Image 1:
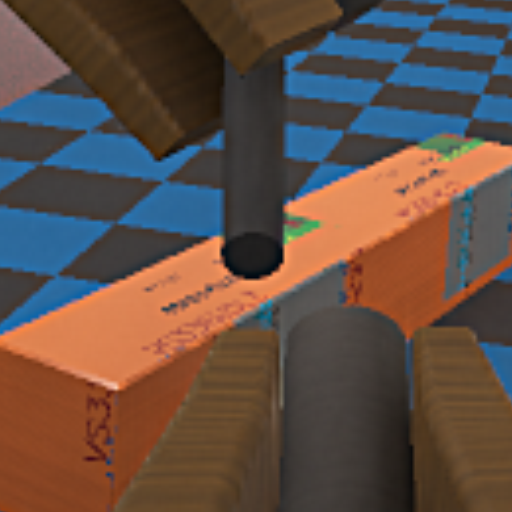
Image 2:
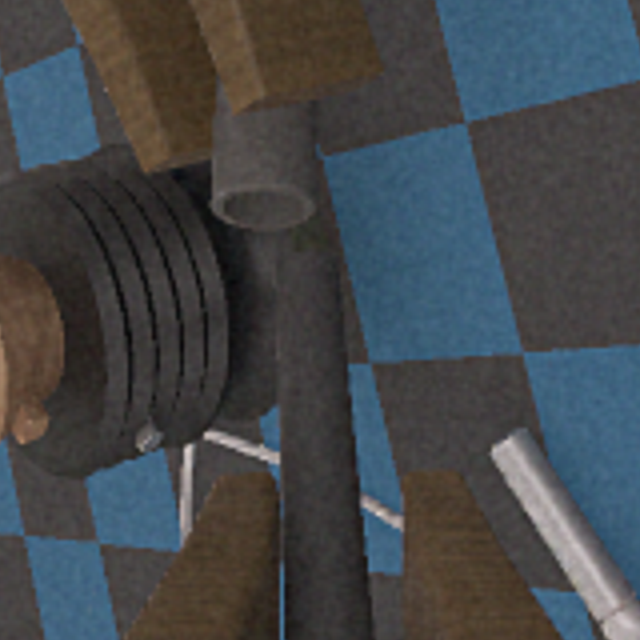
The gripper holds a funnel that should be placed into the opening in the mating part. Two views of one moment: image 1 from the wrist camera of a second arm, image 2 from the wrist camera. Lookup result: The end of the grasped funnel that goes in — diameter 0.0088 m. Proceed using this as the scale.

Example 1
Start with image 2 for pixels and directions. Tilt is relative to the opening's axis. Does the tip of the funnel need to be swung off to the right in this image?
Yes.
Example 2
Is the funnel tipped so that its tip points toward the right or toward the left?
Its tip points toward the left.
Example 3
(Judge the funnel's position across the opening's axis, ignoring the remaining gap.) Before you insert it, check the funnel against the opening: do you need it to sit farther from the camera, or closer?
Farther
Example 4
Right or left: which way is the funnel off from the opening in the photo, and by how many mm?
Right, 4.9 mm
